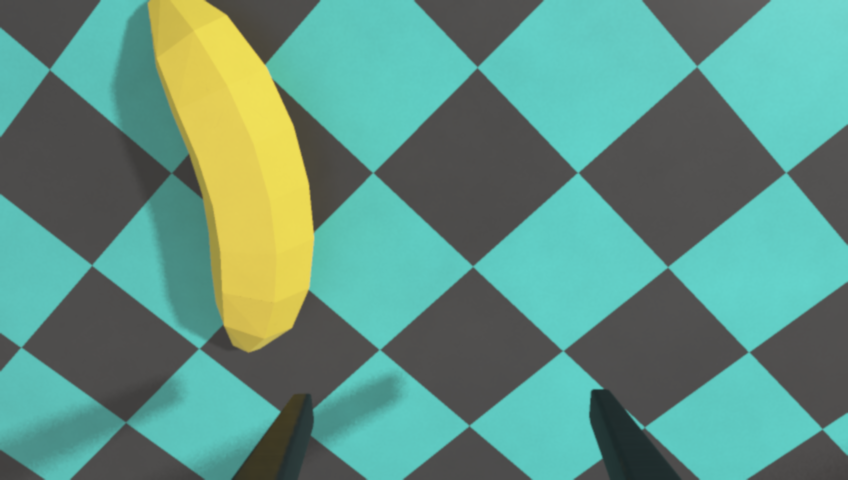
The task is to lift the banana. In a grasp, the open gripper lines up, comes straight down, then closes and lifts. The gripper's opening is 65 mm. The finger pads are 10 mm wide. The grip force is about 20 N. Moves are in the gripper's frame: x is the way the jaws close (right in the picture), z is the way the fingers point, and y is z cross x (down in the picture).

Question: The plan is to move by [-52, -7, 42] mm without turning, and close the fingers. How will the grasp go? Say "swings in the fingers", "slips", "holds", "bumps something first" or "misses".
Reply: holds

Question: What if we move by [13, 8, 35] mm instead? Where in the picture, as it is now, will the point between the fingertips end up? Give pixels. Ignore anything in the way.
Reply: [495, 353]

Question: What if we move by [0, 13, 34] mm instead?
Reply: [449, 370]

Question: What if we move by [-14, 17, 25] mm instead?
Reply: [399, 401]

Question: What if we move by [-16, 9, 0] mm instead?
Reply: [383, 437]
